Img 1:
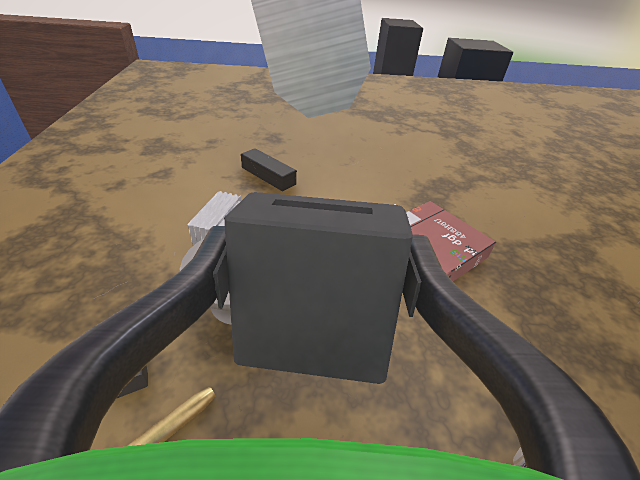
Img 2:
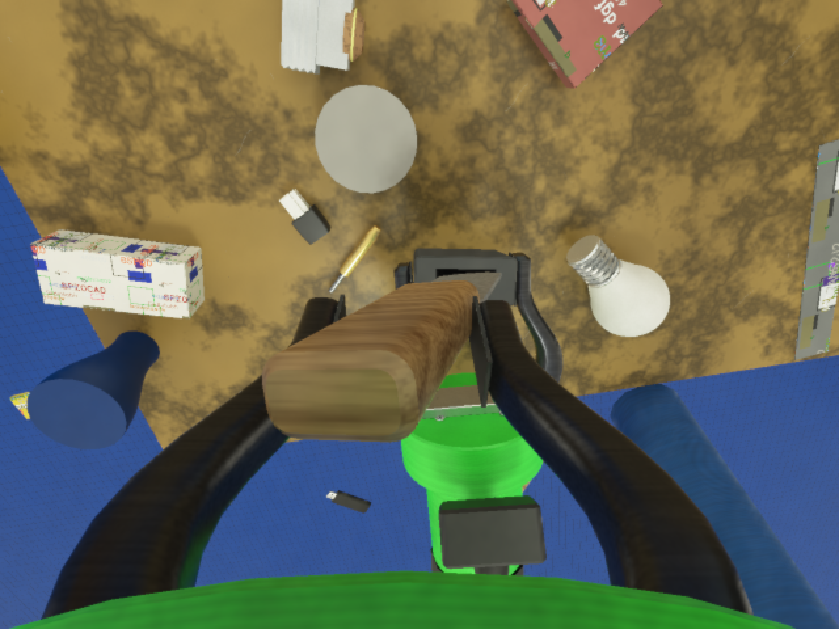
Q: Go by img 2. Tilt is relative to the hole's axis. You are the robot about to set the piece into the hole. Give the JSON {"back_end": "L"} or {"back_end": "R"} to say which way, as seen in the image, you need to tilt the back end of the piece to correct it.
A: {"back_end": "R"}
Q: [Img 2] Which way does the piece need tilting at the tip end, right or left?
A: Left
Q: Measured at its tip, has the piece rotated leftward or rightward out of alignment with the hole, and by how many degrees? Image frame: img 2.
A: Rightward, 16°
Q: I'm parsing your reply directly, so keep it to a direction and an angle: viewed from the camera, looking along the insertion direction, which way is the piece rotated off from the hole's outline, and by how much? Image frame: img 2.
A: counterclockwise 7°
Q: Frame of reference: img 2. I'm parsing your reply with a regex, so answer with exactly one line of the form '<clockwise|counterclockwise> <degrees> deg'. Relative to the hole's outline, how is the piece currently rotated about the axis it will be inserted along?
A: counterclockwise 7 deg
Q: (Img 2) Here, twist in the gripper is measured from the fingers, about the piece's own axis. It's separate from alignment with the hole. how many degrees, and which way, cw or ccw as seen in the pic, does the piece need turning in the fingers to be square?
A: 7° cw
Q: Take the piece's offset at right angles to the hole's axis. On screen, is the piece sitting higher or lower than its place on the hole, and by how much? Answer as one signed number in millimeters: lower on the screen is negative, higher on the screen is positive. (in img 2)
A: +3.4 mm
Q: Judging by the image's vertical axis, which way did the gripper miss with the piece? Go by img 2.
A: Up
